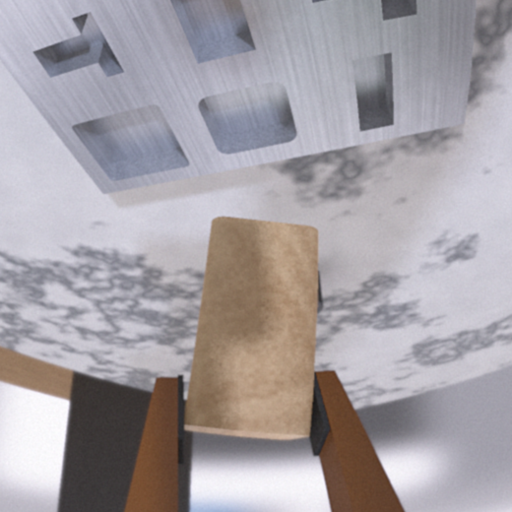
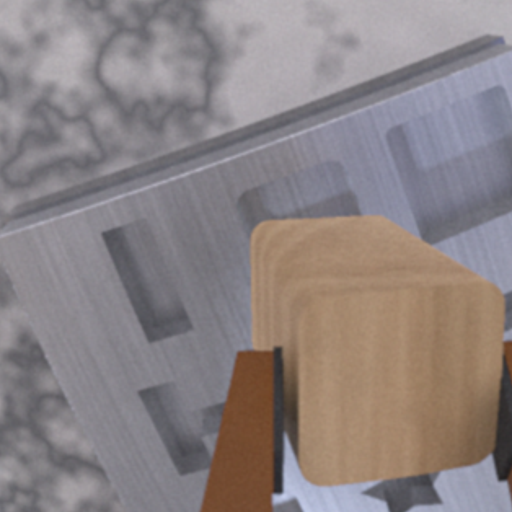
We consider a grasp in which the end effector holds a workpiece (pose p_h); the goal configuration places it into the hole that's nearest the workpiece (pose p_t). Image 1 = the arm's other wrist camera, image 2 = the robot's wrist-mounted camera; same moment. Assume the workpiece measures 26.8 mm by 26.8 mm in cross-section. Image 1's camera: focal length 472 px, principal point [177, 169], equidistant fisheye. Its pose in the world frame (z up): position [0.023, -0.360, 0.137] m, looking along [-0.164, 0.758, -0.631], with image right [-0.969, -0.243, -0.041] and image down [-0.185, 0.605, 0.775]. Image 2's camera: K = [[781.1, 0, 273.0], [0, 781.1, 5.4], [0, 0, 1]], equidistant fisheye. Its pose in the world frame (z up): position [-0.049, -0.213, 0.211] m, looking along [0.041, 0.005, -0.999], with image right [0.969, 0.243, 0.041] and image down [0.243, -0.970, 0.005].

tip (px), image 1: [259, 244]
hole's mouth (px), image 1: [249, 120]
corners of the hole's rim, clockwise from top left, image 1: [194, 99], [283, 79], [298, 140], [220, 156]
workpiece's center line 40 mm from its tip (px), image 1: [245, 396]
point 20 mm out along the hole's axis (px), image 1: [253, 169]
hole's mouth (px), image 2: [306, 227]
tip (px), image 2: [323, 287]
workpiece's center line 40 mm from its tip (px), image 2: [384, 363]
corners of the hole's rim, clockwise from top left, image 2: [231, 195], [341, 155], [379, 257], [272, 297]
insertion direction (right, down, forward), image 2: [-0.04, 0.00, 1.00]
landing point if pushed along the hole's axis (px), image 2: [304, 222]
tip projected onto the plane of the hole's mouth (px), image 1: [250, 123]

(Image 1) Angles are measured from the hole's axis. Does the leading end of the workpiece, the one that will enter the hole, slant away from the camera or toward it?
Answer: toward

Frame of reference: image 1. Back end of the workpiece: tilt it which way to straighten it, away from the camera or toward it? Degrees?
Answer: Toward the camera, 4°

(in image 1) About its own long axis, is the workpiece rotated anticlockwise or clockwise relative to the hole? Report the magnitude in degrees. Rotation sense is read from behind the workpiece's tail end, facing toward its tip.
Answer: clockwise, 20°

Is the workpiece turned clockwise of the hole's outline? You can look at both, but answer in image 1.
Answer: Yes.

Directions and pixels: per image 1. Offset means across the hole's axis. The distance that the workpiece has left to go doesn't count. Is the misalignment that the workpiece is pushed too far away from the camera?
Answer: Yes

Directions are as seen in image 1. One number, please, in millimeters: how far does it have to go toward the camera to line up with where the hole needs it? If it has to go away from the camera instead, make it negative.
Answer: +1.5 mm

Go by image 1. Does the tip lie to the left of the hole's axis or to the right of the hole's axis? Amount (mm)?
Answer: right, 0.3 mm

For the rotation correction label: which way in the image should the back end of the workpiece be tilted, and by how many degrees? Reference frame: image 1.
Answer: Right, 7°

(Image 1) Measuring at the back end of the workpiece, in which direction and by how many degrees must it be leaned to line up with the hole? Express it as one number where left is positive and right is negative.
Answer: -7°
